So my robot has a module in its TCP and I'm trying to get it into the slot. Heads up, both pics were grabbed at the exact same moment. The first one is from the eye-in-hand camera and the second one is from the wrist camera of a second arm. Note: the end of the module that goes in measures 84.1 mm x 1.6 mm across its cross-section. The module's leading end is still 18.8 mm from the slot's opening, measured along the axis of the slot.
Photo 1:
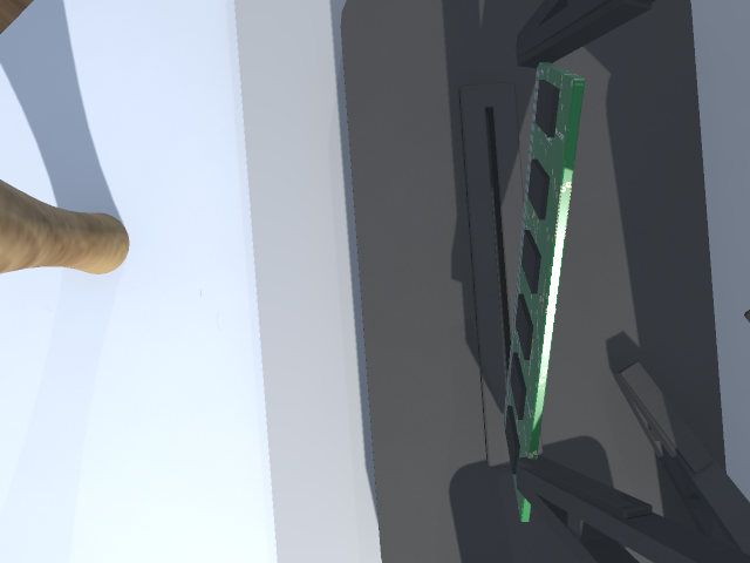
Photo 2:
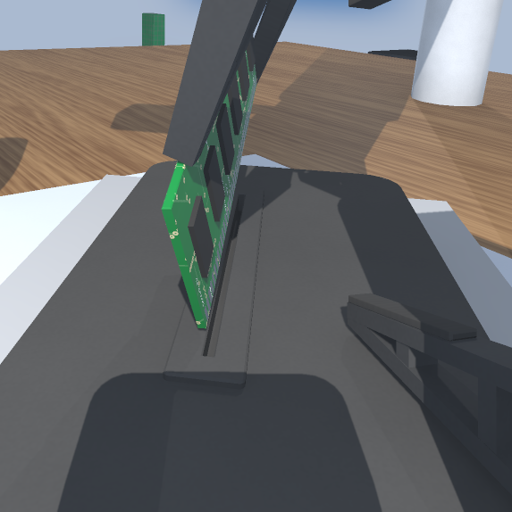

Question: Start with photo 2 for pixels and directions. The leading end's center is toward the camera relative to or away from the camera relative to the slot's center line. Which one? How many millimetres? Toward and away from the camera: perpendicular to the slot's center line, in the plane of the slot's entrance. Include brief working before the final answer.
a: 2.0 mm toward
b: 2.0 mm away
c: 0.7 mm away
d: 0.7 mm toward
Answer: Photo 2: leading end at [234, 178], slot at [229, 251]
Photo 1: leading end at [521, 264], slot at [502, 274]
Let g be the gap along the axis, d the offset away from photo 2's camera, and s the offset to the right in photo 2
s ≈ 0.1 mm
In photo 2 it looks 17.7 mm out along the axis: 0.9 g + 0.44 d = 17.7
In photo 1 it looks -2.0 mm across the axis (down is positive): -1.0 d - 0.1 s = -2.0
Solving: g = 18.7 mm, d = 2.0 mm
So: b

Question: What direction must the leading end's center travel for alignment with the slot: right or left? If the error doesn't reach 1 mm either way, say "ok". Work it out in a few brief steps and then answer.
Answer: Leading end at [234, 178], slot at [229, 251]
Gap along the axis ≈ 18.8 mm
Pushed straight in, it lands at [230, 248]
Its miss has a component of 0.4 px right
Scale that way ≈ 3.97 px/mm
Offset = 0.4 / 3.97 = 0.1 mm
So: ok

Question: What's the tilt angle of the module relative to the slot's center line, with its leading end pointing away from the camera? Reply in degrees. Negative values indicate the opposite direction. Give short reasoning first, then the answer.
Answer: If it were straight, the module would be seen about 71° from end-on
It's seen about 48° from end-on
Its tail end leans 71 - 48 = 23° toward the camera, so its leading end points away from the camera
So: 23

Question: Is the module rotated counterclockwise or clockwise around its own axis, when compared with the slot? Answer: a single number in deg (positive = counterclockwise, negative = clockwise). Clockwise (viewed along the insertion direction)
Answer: -4

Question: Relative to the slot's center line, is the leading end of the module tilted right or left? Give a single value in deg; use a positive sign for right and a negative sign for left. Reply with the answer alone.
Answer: 10

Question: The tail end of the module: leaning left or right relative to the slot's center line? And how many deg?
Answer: Left, 10°
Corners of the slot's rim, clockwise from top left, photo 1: [485, 113], [493, 113], [518, 435], [510, 436]
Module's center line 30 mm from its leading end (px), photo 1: [545, 331]
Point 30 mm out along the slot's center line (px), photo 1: [538, 273]
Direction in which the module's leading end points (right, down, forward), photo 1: [0.09, -0.41, 0.91]
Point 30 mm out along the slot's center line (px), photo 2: [236, 135]
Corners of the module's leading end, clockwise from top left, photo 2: [251, 86], [256, 86], [208, 320], [200, 319]
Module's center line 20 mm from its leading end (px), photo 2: [222, 111]
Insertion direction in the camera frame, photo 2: [-0.04, 0.95, 0.31]
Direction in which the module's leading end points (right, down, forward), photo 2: [0.16, 0.75, 0.65]
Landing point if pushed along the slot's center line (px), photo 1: [501, 266]
